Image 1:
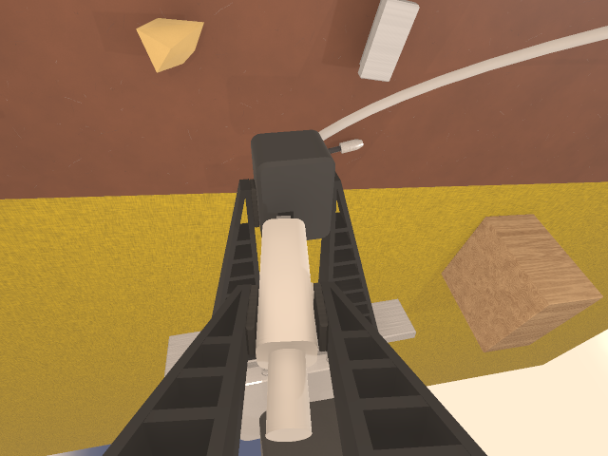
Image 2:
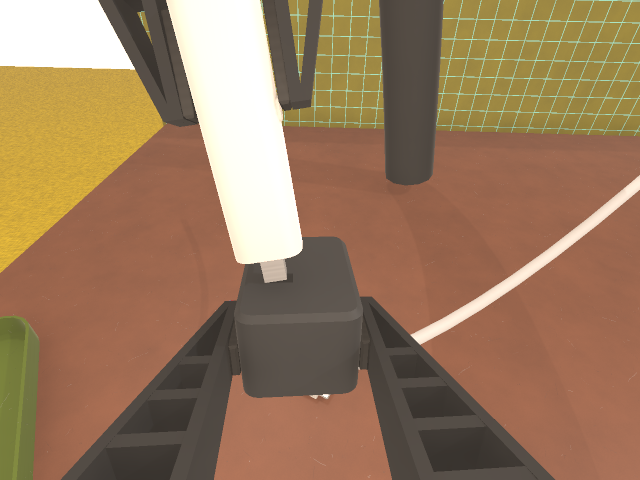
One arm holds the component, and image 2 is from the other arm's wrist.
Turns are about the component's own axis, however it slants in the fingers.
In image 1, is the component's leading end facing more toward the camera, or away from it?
away

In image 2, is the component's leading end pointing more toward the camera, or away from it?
away
